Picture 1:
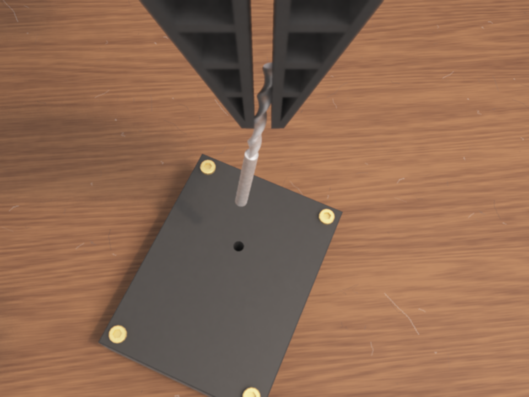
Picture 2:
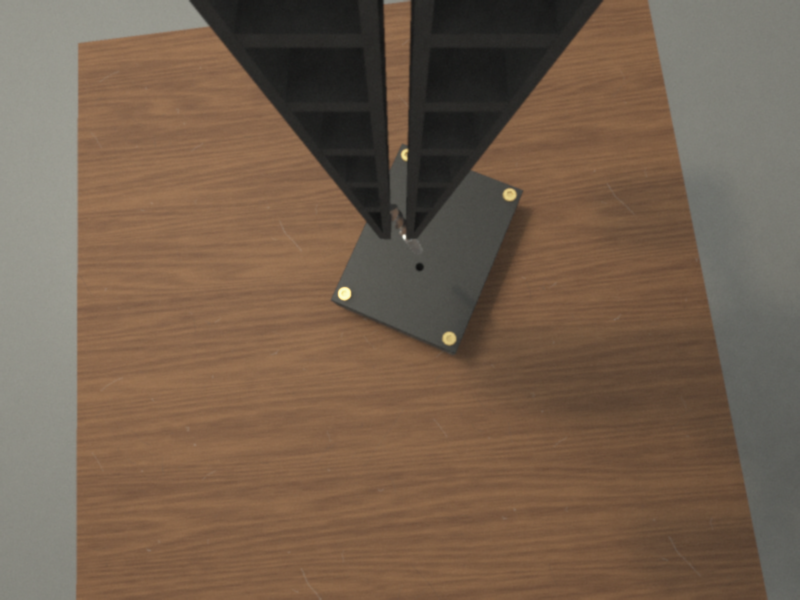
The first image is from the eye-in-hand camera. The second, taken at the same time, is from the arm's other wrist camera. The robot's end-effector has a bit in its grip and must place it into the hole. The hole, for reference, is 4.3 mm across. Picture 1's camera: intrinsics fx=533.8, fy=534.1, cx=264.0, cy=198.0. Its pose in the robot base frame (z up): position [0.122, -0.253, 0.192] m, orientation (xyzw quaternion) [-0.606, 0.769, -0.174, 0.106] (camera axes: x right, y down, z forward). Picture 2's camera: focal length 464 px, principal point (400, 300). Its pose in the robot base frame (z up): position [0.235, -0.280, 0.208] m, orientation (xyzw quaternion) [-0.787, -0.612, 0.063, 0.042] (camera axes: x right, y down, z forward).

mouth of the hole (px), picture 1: (238, 246)
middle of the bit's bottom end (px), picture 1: (240, 201)
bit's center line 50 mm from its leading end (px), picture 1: (261, 110)
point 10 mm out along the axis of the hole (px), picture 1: (238, 238)
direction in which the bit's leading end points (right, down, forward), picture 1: [-0.14, 0.47, 0.87]
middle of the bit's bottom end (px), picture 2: (417, 250)
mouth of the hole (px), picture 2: (419, 266)
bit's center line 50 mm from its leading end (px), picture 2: (399, 222)
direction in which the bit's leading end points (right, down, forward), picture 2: [0.14, 0.06, 0.99]
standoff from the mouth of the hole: 40.9 mm
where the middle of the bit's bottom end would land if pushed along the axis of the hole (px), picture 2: (418, 271)
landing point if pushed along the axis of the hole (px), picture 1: (240, 241)
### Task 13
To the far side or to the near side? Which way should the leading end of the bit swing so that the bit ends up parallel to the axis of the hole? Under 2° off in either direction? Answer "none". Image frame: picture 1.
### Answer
far side
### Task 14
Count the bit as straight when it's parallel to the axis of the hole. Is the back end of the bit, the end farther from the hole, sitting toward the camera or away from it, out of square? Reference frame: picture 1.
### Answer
Away from it
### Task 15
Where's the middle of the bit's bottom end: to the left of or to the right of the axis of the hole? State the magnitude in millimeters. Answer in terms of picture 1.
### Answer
right, 0.6 mm
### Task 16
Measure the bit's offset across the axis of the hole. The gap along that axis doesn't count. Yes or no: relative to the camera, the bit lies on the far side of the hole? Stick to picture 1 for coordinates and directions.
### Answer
Yes
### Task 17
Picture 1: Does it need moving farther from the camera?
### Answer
No.
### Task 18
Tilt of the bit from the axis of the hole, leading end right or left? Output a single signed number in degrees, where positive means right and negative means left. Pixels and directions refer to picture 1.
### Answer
-6
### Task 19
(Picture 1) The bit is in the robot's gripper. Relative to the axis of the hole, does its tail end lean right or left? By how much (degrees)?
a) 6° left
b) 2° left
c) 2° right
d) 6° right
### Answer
d
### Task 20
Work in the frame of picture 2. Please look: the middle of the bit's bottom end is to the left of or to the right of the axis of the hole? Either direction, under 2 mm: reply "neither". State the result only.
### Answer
neither
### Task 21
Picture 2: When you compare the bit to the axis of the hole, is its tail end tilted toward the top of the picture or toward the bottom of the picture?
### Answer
down
